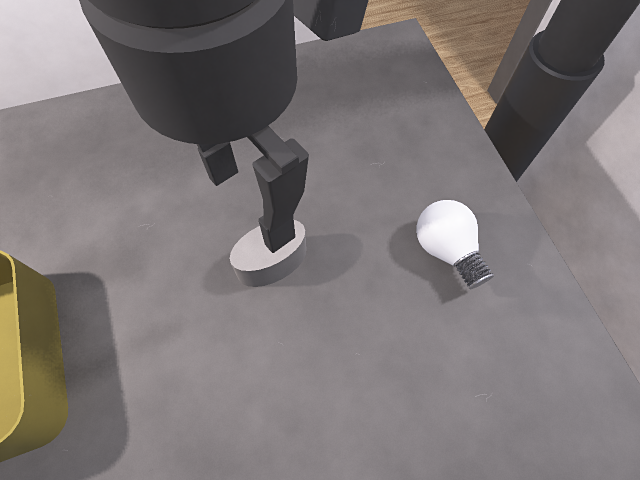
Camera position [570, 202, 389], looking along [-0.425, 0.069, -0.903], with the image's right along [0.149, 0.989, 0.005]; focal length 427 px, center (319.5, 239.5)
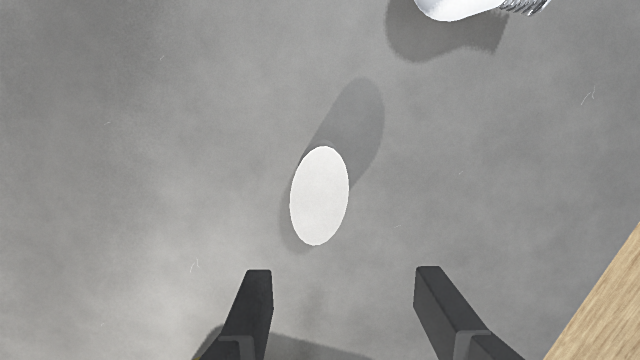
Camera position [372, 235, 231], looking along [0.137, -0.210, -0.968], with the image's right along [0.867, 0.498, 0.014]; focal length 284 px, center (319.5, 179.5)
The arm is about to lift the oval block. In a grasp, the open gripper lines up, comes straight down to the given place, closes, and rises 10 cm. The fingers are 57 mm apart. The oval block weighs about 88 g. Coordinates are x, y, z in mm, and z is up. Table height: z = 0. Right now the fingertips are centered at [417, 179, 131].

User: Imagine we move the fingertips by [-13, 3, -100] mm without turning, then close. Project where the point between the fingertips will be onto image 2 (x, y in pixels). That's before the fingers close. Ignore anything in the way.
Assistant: [316, 193]

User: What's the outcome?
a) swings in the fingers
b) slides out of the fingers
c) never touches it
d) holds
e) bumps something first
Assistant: d
